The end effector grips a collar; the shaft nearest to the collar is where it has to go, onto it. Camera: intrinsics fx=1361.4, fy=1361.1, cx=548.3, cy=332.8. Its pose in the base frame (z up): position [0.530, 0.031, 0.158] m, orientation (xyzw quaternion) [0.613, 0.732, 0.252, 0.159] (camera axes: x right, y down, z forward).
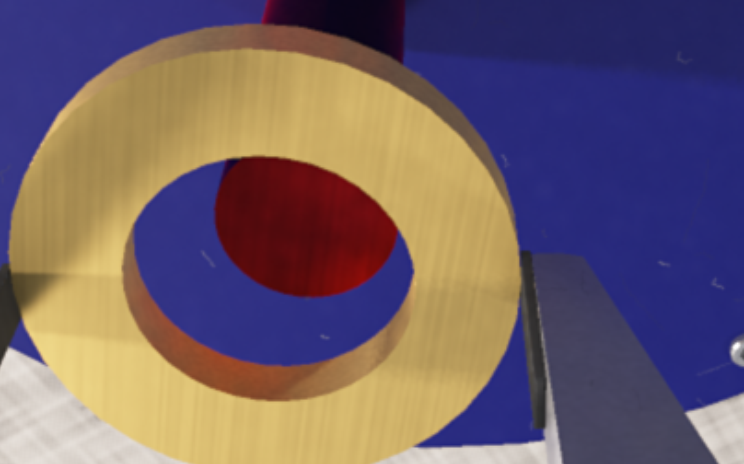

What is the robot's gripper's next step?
It's lined up and straight, so guide it straight on.
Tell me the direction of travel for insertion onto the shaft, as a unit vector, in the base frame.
[0.00, 0.00, -1.00]
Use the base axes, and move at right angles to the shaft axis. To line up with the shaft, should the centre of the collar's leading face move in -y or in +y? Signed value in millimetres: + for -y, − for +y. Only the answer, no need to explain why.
-2.0
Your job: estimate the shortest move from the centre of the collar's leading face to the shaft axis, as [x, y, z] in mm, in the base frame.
[-1.0, 2.0, 0.0]
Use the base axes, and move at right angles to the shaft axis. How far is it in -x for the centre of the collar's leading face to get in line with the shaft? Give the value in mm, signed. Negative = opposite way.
1.0
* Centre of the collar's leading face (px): (276, 252)
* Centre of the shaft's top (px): (307, 221)
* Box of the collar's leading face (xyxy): [27, 23, 516, 441]
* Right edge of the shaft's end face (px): (397, 236)
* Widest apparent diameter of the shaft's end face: 185 px
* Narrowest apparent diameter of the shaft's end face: 157 px
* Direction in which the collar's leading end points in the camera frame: [-0.08, -0.56, 0.83]
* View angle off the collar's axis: 31 degrees
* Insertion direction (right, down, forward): [-0.08, -0.56, 0.82]
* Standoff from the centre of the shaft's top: 3.8 mm
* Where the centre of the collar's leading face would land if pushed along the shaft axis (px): (280, 228)
